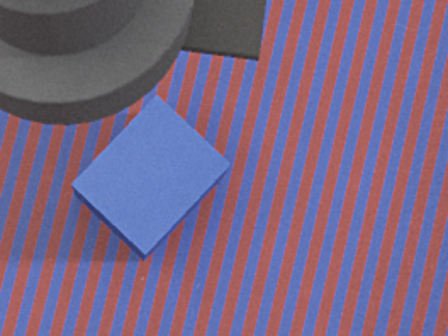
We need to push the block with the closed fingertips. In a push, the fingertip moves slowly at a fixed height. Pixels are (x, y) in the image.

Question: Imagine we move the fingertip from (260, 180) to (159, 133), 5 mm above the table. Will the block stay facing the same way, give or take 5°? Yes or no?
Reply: No
